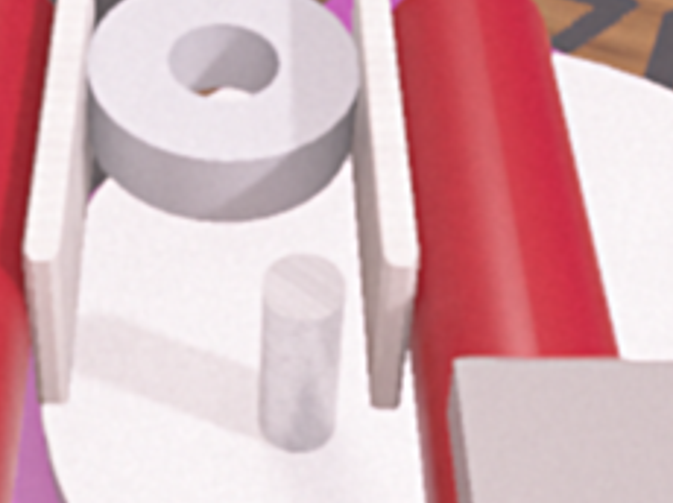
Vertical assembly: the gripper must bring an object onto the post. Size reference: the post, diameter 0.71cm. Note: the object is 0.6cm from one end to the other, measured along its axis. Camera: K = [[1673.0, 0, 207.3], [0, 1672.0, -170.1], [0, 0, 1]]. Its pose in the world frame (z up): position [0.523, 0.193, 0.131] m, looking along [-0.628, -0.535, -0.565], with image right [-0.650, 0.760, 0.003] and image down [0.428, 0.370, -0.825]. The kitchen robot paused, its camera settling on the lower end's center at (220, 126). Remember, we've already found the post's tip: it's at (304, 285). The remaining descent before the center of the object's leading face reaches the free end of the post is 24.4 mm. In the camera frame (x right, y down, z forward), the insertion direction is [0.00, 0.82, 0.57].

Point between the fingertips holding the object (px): (222, 36)
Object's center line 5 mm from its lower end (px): (223, 74)
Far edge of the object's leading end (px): (226, 38)
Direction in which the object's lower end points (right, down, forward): [-0.03, 0.82, 0.57]
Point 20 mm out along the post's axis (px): (313, 108)
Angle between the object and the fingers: 89.9 degrees
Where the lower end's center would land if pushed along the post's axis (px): (218, 349)

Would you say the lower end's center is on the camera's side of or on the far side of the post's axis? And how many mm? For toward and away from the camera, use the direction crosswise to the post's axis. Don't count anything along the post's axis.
Camera's side, 7 mm

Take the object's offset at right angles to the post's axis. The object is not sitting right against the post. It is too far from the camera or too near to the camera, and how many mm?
Too near to the camera, by 7 mm.

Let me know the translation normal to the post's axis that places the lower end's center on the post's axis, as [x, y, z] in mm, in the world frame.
[-9.5, 1.2, 0.0]

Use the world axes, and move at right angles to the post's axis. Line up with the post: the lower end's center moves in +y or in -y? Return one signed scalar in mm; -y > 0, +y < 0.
-1

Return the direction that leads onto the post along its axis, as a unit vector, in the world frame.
[0.00, 0.00, -1.00]
